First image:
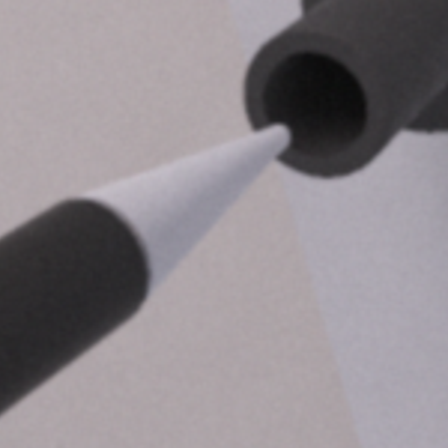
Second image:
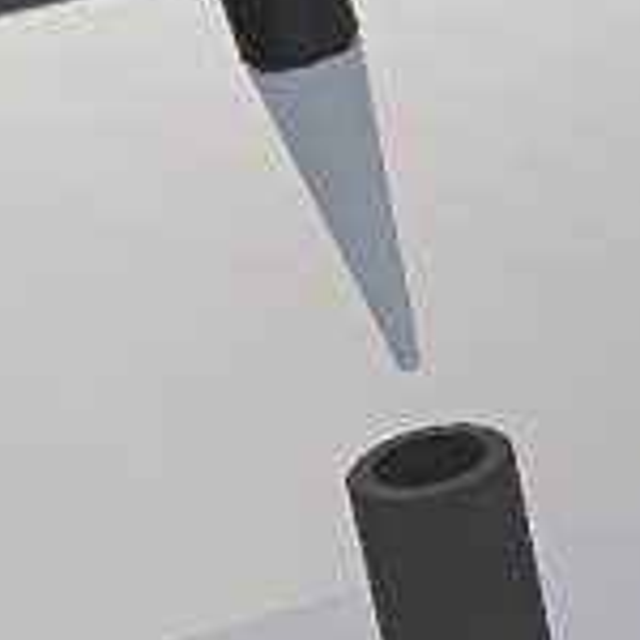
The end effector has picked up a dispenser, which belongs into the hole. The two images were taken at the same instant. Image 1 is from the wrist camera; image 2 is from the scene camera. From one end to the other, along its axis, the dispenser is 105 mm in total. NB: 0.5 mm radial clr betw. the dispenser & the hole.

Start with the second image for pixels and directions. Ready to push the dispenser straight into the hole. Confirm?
Not yet. Swing the dispenser's back end 6° right, pivoting on its tip. Then guide it straight in.
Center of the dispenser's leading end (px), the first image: [280, 135]
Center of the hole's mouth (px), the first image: [314, 104]
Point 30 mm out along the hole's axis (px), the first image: [200, 203]
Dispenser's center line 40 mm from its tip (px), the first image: [51, 289]
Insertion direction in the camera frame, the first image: [0.48, -0.17, 0.86]
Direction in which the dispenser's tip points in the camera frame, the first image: [0.57, -0.18, 0.80]
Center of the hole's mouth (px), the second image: [429, 459]
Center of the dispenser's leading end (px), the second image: [411, 367]
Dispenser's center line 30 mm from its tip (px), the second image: [315, 86]
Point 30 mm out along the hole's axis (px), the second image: [371, 180]
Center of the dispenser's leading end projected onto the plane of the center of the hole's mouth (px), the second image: [430, 460]
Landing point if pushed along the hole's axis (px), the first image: [315, 105]
